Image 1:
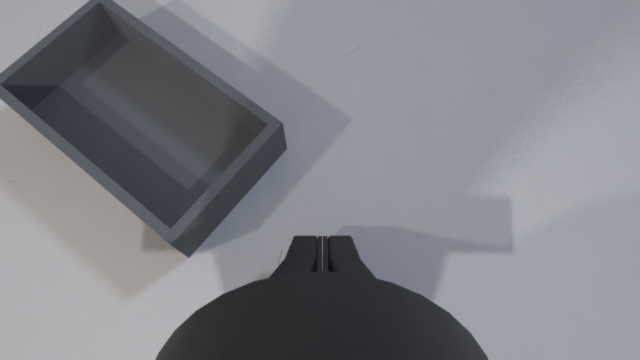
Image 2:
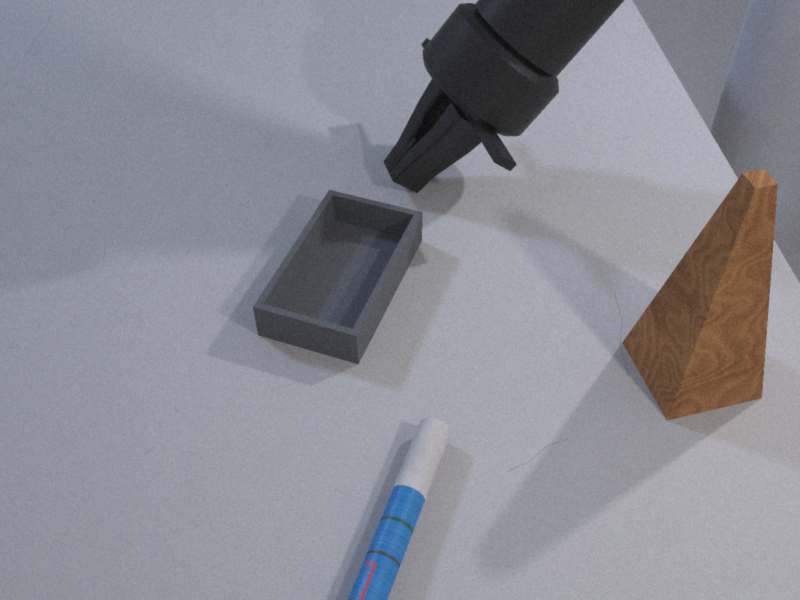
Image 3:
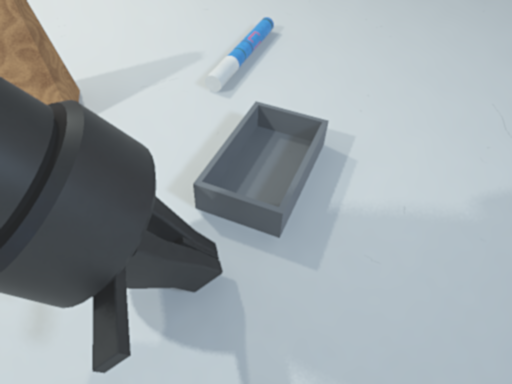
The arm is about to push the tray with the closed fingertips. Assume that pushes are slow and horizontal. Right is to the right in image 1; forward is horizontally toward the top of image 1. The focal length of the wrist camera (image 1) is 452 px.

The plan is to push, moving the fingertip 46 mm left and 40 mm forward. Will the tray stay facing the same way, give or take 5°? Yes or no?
Yes

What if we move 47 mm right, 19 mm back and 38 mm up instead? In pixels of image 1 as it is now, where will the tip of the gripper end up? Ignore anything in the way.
(492, 304)

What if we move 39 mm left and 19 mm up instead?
(204, 252)

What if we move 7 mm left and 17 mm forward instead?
(304, 219)
